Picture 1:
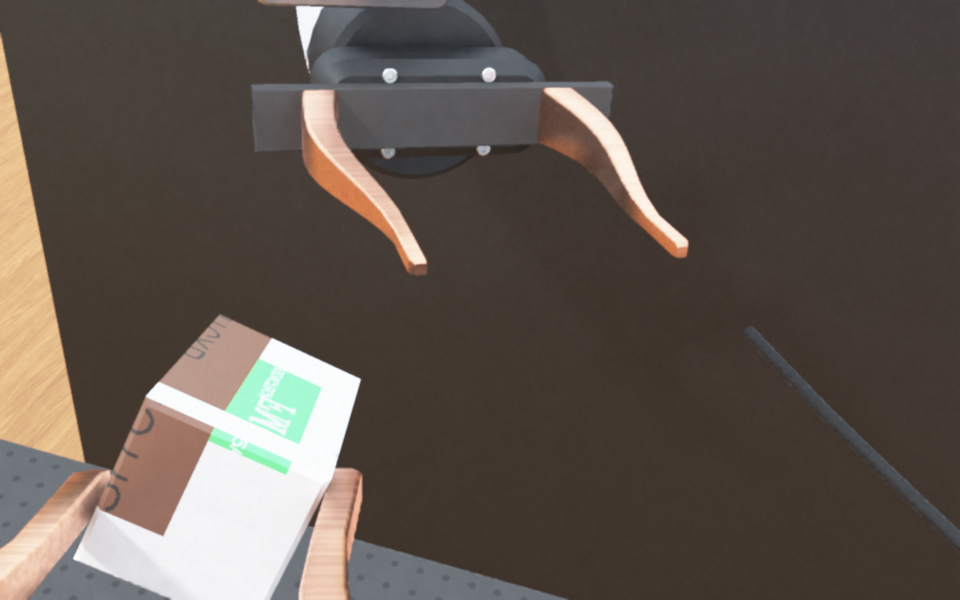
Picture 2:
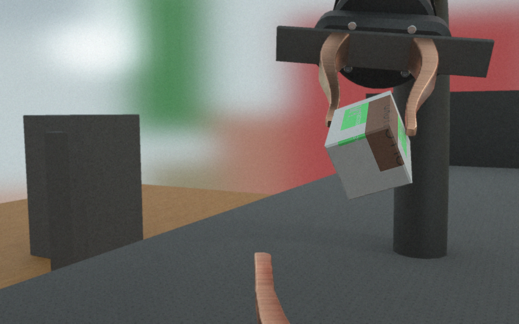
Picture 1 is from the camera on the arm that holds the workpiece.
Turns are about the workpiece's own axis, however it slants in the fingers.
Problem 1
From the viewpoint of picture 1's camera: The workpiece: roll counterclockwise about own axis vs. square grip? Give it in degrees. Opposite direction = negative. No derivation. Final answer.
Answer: -27

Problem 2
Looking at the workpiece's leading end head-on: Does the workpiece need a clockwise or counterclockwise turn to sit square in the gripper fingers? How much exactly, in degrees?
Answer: clockwise, 27 degrees
